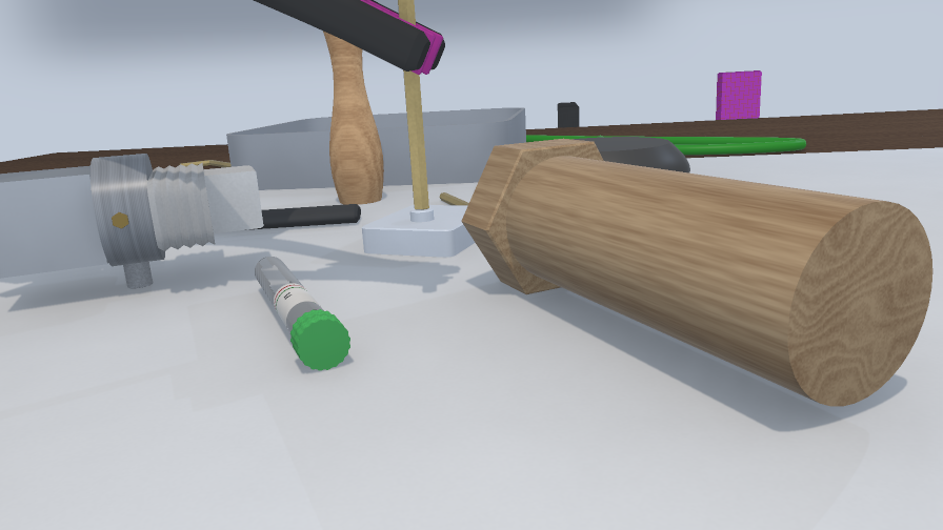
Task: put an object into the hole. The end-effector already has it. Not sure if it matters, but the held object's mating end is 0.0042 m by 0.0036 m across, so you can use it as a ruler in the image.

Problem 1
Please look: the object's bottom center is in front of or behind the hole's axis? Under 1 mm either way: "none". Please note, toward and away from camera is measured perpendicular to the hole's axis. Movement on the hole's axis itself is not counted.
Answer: in front
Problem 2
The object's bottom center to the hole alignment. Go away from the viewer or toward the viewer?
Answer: away
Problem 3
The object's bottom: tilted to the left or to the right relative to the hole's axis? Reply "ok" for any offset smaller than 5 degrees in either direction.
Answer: ok
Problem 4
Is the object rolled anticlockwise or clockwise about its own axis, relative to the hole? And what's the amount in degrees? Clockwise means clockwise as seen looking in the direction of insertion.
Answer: Unclear from this view: probably between 15 degrees clockwise and 15 degrees anticlockwise. A closer look or another angle would help.
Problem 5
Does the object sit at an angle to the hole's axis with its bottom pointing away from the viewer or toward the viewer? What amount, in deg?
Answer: 0 degrees
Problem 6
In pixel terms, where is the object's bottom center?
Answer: (421, 208)
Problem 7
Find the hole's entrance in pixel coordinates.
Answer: (421, 209)
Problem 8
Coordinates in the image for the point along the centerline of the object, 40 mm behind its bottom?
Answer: (408, 39)
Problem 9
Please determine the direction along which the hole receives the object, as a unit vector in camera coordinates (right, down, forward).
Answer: [0.06, 0.96, 0.27]
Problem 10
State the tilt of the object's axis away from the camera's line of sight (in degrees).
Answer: 79 degrees
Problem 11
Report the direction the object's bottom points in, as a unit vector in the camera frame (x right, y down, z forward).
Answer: [0.06, 0.96, 0.27]
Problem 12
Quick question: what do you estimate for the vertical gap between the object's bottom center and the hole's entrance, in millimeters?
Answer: 11.7 mm
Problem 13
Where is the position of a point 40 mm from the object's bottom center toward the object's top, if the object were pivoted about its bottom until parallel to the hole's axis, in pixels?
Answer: (408, 39)
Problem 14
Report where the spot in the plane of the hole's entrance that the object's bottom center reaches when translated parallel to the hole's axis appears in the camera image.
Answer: (425, 254)
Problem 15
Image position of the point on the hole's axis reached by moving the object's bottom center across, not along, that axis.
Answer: (418, 174)
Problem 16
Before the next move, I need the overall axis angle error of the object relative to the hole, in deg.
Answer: 0 degrees
